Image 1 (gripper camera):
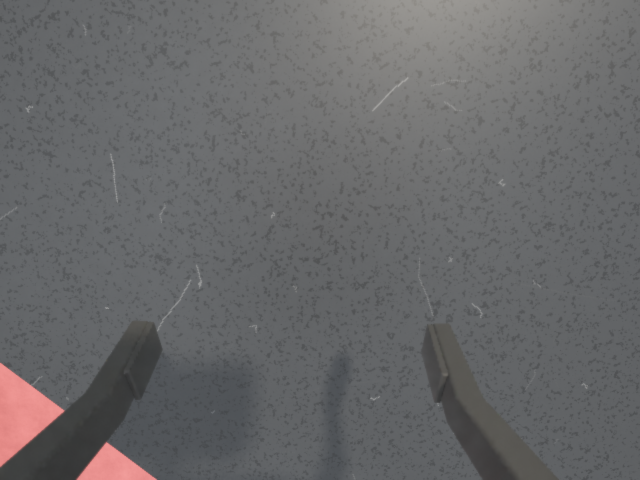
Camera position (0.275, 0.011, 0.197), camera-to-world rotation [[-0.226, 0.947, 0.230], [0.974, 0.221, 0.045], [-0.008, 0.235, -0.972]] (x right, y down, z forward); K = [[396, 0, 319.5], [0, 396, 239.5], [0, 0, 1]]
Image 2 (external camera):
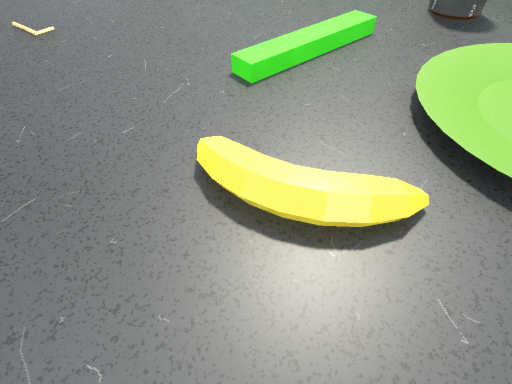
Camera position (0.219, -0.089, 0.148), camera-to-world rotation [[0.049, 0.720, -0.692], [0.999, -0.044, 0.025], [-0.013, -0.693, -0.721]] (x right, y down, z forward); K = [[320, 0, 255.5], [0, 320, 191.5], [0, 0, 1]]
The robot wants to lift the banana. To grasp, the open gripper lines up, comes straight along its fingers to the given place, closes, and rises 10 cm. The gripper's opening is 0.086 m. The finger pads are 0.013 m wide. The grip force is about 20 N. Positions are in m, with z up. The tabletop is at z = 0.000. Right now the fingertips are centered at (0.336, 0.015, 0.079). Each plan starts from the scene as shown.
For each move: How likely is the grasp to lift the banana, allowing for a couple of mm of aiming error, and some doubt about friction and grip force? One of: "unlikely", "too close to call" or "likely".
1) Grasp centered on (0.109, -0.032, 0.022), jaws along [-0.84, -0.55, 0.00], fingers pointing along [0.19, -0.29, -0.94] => unlikely
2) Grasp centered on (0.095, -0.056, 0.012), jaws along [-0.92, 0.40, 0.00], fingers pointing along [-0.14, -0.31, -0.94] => likely
